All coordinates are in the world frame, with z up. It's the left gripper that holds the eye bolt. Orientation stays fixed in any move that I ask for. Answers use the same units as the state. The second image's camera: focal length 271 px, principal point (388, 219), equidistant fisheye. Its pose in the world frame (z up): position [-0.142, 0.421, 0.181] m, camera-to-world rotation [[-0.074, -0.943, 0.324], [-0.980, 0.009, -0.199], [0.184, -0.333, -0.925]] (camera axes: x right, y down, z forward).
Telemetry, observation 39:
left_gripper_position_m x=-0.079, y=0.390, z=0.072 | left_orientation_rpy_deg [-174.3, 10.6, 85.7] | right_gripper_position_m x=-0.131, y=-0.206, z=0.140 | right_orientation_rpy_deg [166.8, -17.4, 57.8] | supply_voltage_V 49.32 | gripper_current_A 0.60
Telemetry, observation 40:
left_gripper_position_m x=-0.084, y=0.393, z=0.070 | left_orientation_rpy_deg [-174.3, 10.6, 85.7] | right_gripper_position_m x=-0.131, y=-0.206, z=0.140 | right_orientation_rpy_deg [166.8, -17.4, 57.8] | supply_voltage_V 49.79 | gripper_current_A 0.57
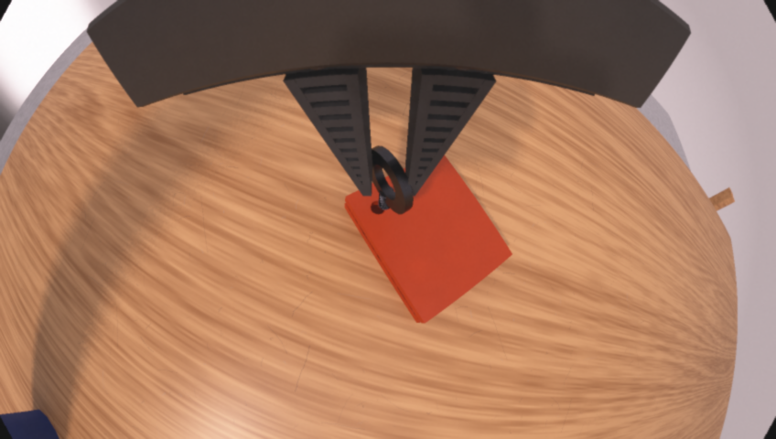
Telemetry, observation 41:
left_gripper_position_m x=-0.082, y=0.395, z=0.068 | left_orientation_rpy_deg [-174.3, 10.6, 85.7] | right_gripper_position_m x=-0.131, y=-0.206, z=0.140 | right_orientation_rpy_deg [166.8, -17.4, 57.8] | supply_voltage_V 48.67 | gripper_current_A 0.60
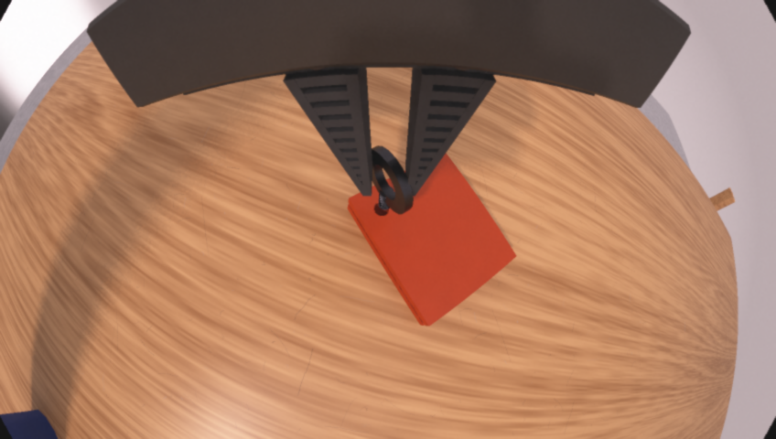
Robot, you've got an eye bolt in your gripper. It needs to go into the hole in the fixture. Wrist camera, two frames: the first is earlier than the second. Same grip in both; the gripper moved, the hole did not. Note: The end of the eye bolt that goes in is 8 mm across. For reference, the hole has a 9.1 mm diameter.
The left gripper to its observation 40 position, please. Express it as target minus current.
x=-0.002, y=-0.002, z=0.002
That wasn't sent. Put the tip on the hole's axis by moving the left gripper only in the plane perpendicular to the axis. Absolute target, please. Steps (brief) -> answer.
Now at x=-0.082, y=0.395, z=0.068
Move by x=0.002, y=0.000, z=0.000
x: -0.082 + 0.002 = -0.080
y: 0.395 + 0.000 = 0.395
z: 0.068 + 0.000 = 0.068
=> x=-0.080, y=0.395, z=0.068
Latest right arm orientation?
[166.8, -17.4, 57.8]
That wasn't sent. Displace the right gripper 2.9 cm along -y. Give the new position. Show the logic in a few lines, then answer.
Now at x=-0.131, y=-0.206, z=0.140
Move by x=0.000, y=-0.029, z=0.000
x: -0.131 + 0.000 = -0.131
y: -0.206 - 0.029 = -0.235
z: 0.140 + 0.000 = 0.140
=> x=-0.131, y=-0.235, z=0.140
